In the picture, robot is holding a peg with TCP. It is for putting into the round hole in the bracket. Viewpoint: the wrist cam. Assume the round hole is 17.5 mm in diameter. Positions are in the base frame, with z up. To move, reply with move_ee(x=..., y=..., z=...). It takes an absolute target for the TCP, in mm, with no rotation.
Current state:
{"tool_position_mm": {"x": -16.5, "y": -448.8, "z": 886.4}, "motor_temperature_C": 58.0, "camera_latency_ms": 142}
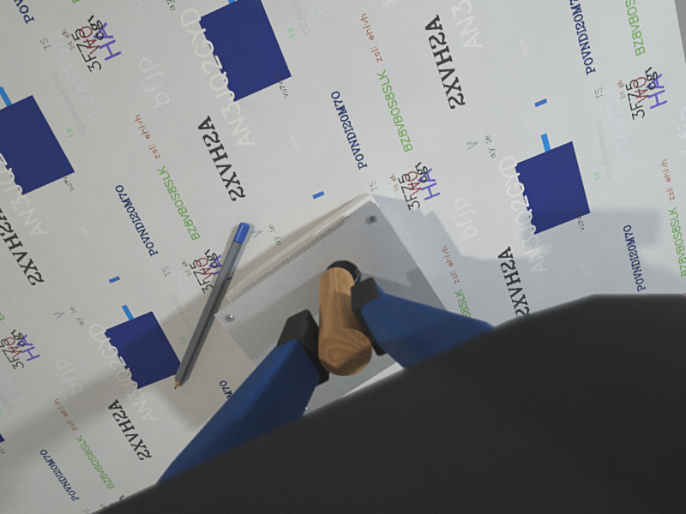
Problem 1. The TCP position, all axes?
{"x": -16.5, "y": -448.8, "z": 886.4}
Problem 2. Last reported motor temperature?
58.0 C
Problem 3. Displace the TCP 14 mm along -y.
move_ee(x=-16.5, y=-462.8, z=886.4)
